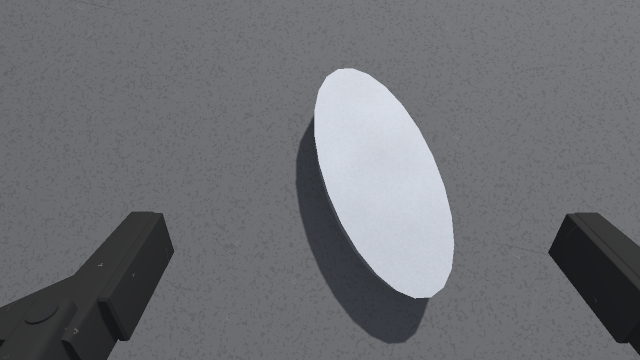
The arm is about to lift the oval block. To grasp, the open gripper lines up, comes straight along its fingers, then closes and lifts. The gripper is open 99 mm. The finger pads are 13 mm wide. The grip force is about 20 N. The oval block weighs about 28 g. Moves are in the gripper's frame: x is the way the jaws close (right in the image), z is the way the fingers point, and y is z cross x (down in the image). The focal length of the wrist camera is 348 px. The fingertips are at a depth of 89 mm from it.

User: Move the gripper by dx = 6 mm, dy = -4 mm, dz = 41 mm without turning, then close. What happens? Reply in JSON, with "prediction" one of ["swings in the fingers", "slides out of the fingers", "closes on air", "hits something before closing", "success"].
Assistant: {"prediction": "success"}

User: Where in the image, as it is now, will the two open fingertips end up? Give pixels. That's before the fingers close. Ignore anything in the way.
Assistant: (227, 145) and (512, 145)

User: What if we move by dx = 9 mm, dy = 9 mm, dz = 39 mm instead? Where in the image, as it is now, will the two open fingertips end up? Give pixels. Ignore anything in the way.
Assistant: (238, 180) and (510, 180)

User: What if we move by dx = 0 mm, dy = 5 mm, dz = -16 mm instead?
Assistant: (148, 293) and (587, 295)

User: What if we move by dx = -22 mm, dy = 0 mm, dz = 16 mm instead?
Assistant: (116, 195) and (449, 195)

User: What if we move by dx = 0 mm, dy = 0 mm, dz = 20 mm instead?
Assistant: (193, 189) and (518, 189)

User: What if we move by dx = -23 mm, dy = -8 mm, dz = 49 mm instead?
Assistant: (152, 126) and (423, 126)

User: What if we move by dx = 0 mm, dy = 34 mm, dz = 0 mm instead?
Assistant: (195, 316) and (515, 318)
